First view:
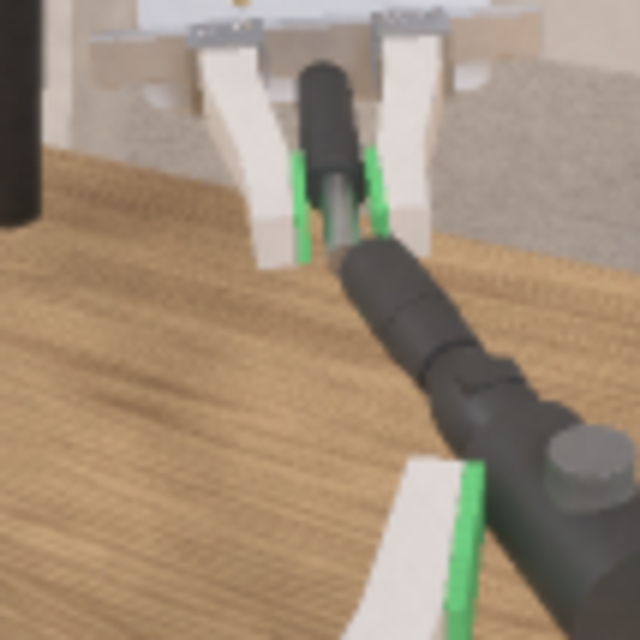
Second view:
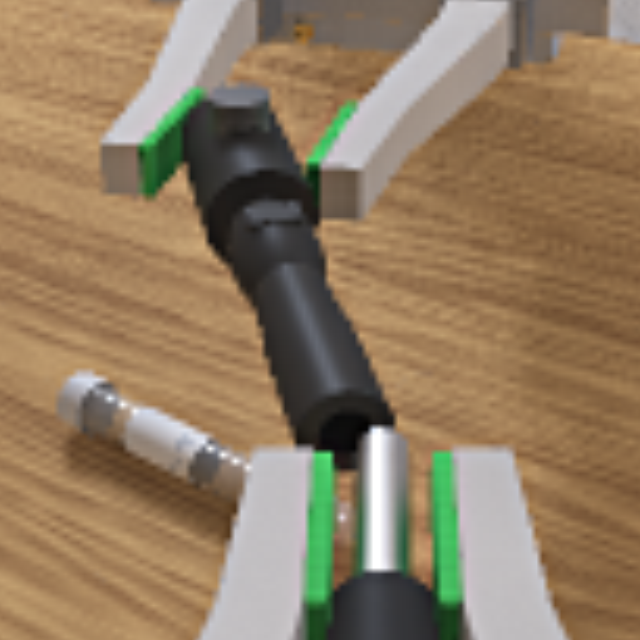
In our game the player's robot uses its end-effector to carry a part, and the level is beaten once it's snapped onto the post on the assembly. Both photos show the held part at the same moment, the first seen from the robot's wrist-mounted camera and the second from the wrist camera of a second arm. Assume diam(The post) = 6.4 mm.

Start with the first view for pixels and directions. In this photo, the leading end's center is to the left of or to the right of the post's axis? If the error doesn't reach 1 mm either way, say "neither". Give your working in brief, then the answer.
Leading end at (375, 270), post at (346, 262)
Gap along the axis ≈ 3.4 mm
Pushed straight on, it lands at (373, 260)
Its miss has a component of 27.5 px to the right
Scale that way ≈ 6.12 px/mm
Offset = 27.5 / 6.12 = 4.5 mm
Answer: Right
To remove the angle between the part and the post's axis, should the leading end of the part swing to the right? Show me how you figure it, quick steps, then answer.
Leading end at (375, 270)
50 mm back along its center line: (500, 429)
If it were straight, that would be at (409, 446)
The difference has a component of 93.2 px to the right
At about 7.59 px/mm, that's 93.2 / 7.59 = 12.3 mm
Its back end leans asin(12.3 / 50) = 14° that way, so its leading end points to the left
Answer: Yes
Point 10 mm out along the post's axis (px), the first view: (350, 291)
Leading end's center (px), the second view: (345, 433)
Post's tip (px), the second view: (382, 449)
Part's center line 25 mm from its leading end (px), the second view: (304, 330)
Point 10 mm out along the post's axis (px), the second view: (382, 403)
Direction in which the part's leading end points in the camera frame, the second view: [0.25, 0.35, -0.90]
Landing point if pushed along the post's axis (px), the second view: (345, 449)
